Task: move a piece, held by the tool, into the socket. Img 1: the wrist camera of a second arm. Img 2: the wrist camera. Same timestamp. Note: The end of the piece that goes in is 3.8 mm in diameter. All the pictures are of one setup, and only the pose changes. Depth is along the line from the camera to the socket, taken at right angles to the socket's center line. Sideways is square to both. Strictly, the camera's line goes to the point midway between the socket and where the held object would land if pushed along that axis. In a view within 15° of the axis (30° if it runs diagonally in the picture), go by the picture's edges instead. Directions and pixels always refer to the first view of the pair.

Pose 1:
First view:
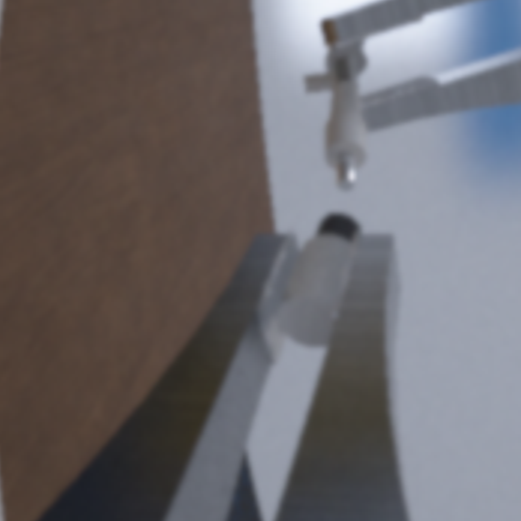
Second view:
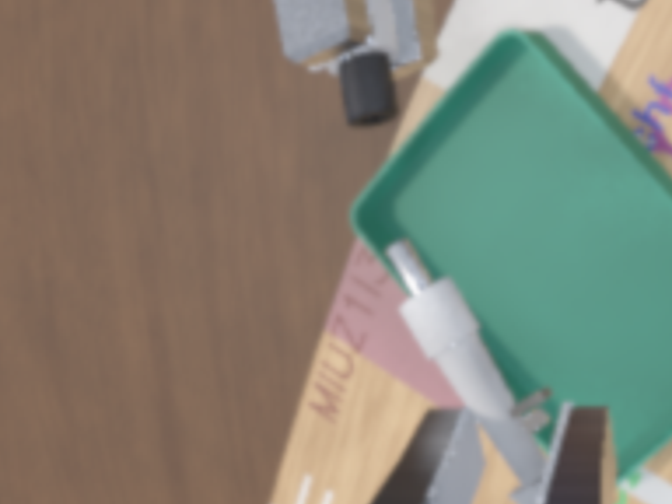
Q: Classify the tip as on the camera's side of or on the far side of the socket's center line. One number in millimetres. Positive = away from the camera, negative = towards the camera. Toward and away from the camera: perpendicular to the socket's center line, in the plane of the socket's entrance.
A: 3

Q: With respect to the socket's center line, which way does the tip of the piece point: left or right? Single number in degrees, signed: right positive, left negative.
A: 15

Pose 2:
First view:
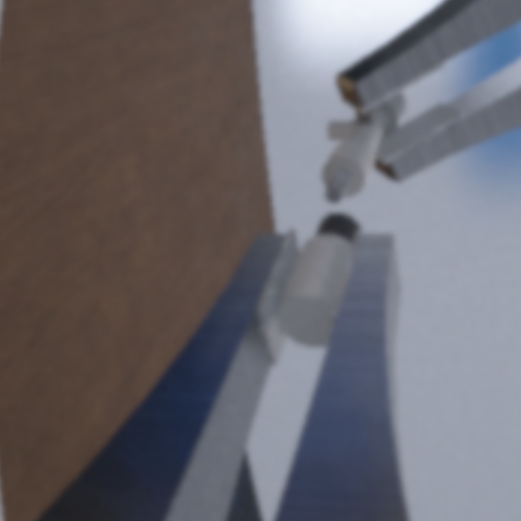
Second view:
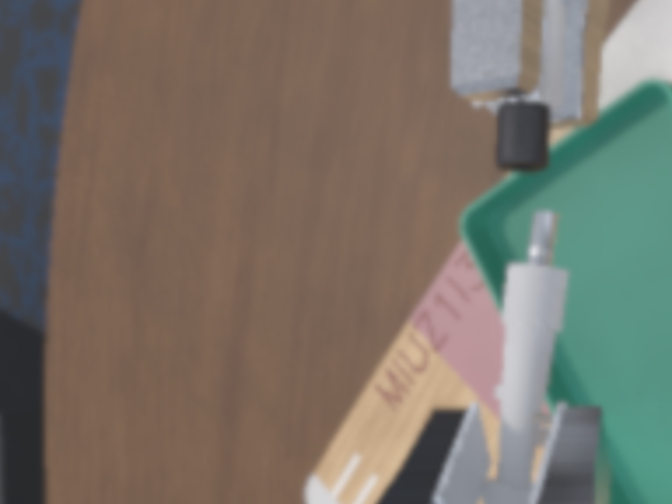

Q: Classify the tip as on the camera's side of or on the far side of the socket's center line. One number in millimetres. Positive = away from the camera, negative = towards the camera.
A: -2

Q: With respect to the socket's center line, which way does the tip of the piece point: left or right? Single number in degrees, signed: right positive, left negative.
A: -4

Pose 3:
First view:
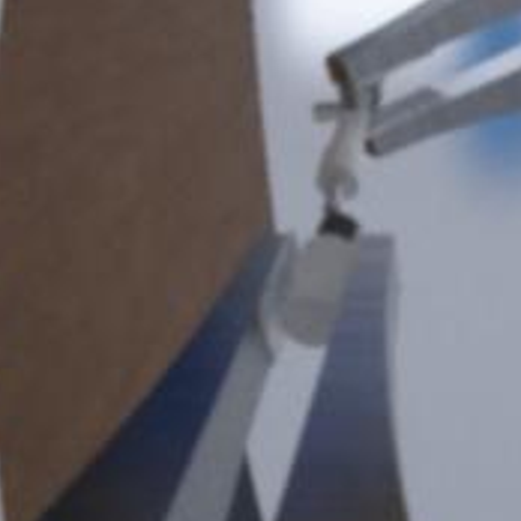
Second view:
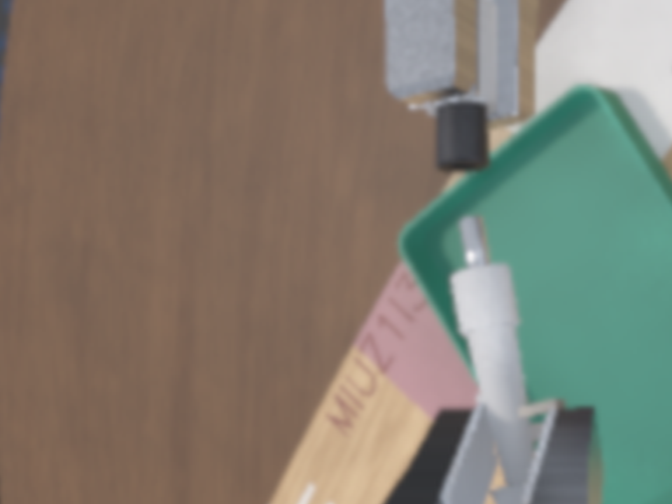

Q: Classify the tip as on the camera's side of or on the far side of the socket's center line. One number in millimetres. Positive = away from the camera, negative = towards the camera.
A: 3

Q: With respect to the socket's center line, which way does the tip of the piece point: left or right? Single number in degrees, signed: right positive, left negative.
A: 5

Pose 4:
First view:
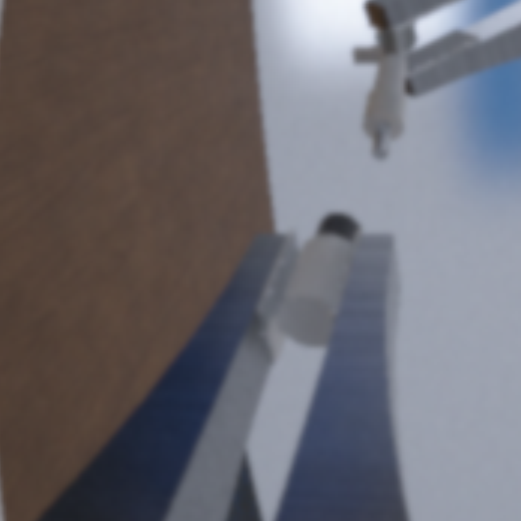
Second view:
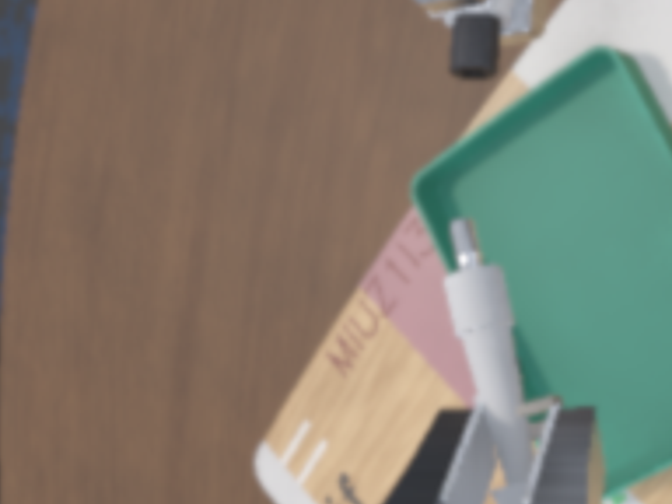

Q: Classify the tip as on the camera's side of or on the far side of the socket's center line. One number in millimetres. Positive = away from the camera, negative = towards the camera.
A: -3

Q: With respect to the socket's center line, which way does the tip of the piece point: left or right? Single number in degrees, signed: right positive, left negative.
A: 8

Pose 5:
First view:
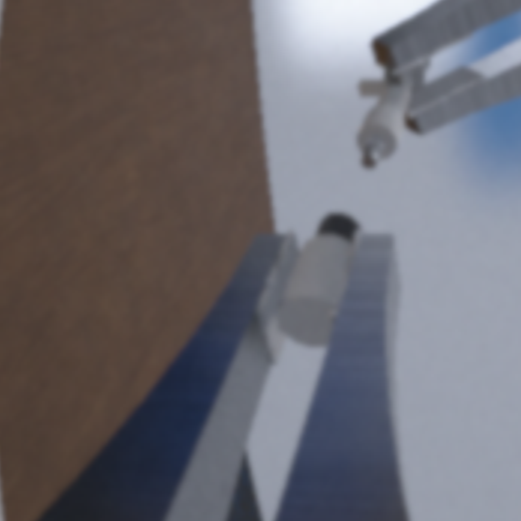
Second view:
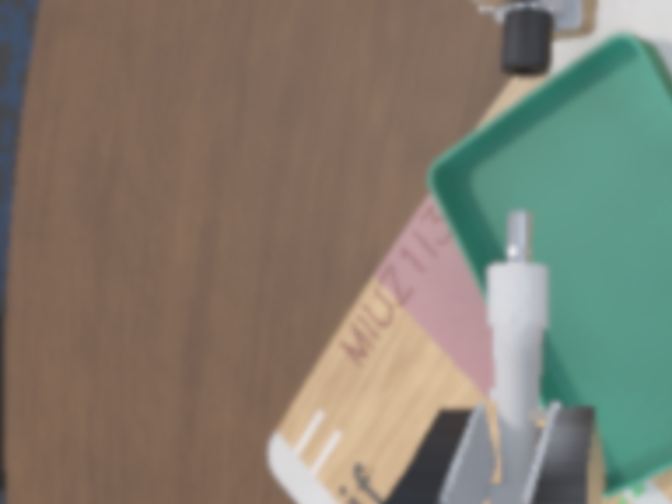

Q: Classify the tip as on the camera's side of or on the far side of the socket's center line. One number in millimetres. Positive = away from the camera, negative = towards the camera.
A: -1

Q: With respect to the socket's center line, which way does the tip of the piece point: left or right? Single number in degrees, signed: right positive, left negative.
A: -2
